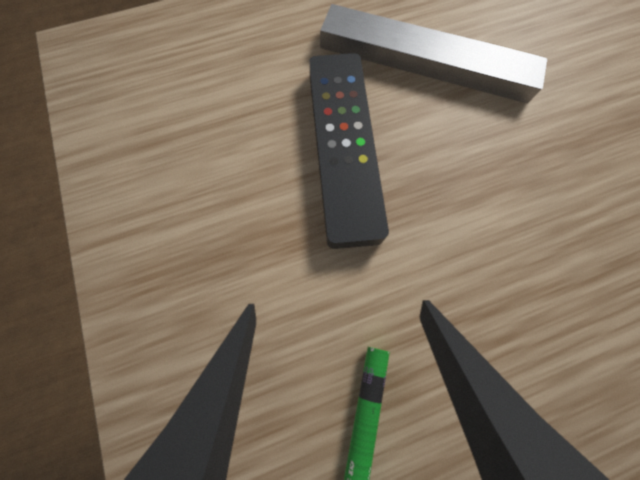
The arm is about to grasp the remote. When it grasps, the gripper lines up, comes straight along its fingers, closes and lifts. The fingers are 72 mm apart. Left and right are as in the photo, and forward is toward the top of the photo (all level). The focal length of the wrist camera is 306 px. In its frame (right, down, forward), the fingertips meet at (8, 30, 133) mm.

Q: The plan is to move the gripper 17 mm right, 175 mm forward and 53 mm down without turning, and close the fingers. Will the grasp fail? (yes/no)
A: yes

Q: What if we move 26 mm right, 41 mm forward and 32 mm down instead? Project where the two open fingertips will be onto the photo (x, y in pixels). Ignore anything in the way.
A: (316, 241) and (441, 239)

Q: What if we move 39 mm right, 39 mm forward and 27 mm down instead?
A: (339, 243) and (468, 240)

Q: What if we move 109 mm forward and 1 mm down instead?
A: (267, 103) and (401, 102)

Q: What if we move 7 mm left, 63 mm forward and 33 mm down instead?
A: (259, 206) and (380, 204)
